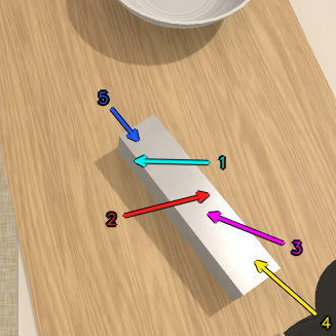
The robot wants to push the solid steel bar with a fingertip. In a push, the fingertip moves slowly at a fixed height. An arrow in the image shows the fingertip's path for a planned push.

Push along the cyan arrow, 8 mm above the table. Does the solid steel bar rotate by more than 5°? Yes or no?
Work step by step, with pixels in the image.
The push goes from [207, 162] to [136, 161].
In the image, it goes mostly left.
The center of mass is at [192, 205].
The push's line passes above the center of mass.
Pushing left, above the center of mass, turns it counterclockwise.
Answer: Yes
